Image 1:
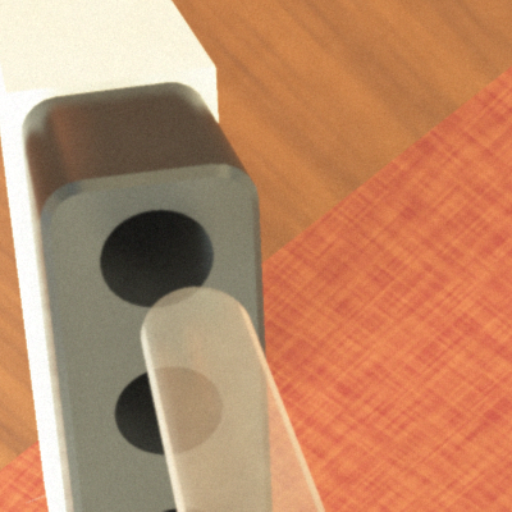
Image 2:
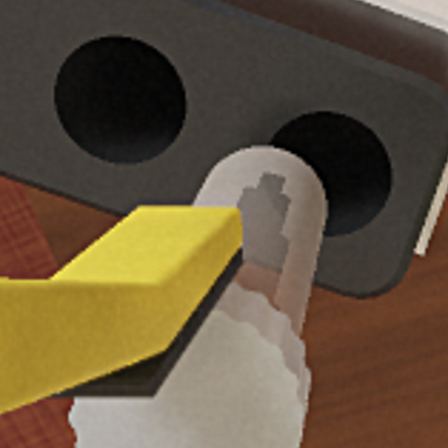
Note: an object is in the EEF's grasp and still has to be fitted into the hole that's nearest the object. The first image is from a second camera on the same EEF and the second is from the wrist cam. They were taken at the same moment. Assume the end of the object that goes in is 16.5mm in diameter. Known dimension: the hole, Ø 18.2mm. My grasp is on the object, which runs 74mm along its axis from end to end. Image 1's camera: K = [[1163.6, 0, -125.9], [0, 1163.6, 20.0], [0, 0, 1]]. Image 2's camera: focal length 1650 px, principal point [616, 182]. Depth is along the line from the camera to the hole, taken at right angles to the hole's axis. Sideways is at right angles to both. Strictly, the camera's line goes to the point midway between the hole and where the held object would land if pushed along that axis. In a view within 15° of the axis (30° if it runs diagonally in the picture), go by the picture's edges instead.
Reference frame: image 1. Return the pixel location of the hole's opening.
[156, 259]
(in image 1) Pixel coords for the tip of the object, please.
[195, 332]
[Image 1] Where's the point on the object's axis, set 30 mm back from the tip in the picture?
[233, 457]
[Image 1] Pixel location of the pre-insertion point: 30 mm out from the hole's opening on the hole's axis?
[201, 377]
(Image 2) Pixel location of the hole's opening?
[327, 174]
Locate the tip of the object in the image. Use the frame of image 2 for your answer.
[264, 205]
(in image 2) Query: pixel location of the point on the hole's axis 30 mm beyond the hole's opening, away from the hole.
[288, 241]
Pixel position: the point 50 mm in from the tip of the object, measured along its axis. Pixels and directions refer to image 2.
[219, 328]
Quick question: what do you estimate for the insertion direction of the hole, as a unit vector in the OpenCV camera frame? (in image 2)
[-0.01, -0.28, 0.96]
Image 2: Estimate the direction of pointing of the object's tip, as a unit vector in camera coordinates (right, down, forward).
[-0.11, -0.24, 0.96]
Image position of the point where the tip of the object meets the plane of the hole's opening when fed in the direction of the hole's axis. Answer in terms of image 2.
[281, 180]
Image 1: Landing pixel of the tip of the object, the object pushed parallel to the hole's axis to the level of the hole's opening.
[178, 287]
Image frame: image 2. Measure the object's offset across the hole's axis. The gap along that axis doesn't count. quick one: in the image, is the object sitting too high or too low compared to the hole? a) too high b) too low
b
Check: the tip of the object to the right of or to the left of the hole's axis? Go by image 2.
left
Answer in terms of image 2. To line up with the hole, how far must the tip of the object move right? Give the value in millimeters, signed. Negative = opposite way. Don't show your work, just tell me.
6.4
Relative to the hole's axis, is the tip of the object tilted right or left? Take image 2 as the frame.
left
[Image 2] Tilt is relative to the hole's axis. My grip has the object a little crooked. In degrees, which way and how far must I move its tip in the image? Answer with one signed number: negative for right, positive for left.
-5.9°
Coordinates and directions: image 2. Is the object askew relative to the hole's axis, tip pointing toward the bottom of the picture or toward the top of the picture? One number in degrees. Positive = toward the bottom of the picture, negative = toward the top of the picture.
2.1
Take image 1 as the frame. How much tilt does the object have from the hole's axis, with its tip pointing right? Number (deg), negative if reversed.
2.8
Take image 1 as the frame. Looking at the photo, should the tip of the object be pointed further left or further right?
It should be pointed further left.
